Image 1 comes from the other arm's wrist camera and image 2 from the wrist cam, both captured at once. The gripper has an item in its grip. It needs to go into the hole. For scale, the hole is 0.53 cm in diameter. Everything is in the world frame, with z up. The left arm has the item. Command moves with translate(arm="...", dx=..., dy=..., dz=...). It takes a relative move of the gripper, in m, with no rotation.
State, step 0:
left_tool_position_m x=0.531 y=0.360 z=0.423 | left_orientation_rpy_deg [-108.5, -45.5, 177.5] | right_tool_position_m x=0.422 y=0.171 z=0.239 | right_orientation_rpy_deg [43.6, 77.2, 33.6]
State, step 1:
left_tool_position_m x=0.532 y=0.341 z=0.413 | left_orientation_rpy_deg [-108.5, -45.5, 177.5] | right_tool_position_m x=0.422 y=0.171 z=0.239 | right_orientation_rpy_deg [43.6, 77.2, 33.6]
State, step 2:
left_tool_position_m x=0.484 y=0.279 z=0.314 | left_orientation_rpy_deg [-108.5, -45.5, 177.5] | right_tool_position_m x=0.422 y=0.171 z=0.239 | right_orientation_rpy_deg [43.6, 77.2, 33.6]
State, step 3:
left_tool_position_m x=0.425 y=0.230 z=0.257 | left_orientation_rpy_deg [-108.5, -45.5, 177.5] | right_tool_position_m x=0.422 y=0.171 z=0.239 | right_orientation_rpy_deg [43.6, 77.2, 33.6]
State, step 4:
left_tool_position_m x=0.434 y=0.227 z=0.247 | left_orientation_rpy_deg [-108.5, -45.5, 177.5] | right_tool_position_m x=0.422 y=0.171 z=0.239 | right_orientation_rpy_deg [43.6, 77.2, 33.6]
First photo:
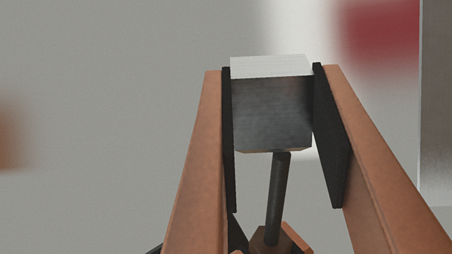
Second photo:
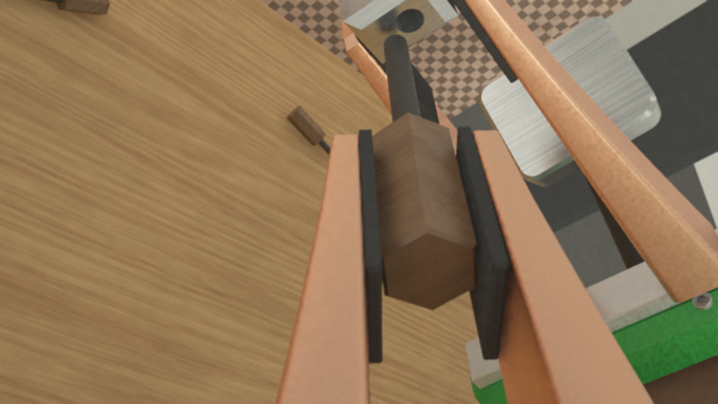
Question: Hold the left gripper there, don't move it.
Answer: translate(arm="left", dx=0.000, dy=0.000, dz=0.000)
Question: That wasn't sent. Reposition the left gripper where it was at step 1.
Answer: translate(arm="left", dx=0.098, dy=0.114, dz=0.166)
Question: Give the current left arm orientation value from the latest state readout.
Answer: [-108.5, -45.5, 177.5]
